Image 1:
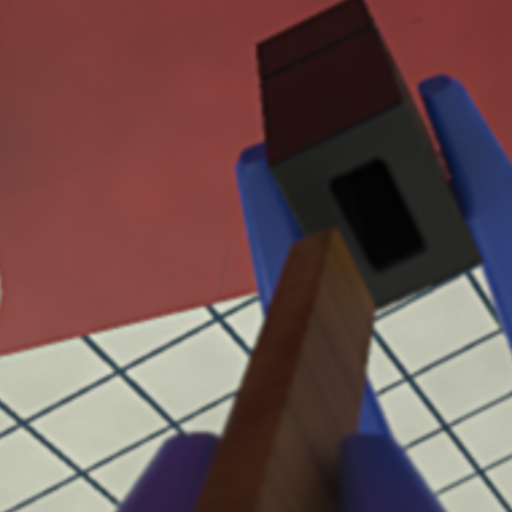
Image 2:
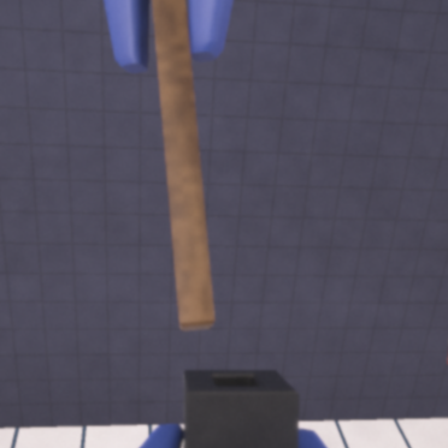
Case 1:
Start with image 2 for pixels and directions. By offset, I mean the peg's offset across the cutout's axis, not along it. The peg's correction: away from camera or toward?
Away from the camera.

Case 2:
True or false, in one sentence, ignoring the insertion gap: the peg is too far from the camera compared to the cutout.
False, it is not too far from the camera.

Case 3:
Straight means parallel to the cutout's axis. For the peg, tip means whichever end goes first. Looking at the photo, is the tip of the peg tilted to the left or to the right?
To the right.

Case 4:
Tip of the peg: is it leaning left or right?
Right.

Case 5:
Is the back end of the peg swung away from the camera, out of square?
Yes

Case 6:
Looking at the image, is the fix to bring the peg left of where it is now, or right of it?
The fix is to bring it right.

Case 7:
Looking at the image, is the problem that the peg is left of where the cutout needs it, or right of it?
It's left of it.
